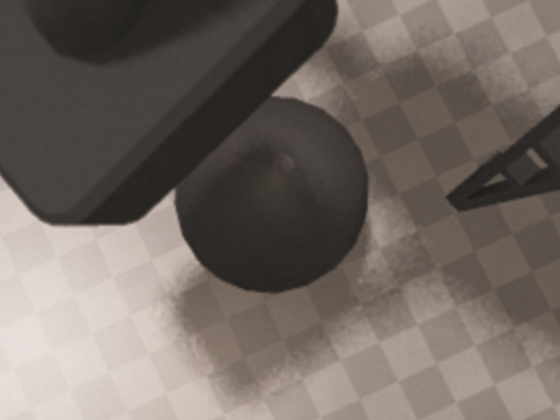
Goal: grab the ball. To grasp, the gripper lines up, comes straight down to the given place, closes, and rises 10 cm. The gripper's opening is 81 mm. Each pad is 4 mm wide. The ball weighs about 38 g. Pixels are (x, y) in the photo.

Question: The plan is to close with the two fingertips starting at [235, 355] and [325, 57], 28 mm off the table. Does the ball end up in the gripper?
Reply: Yes.
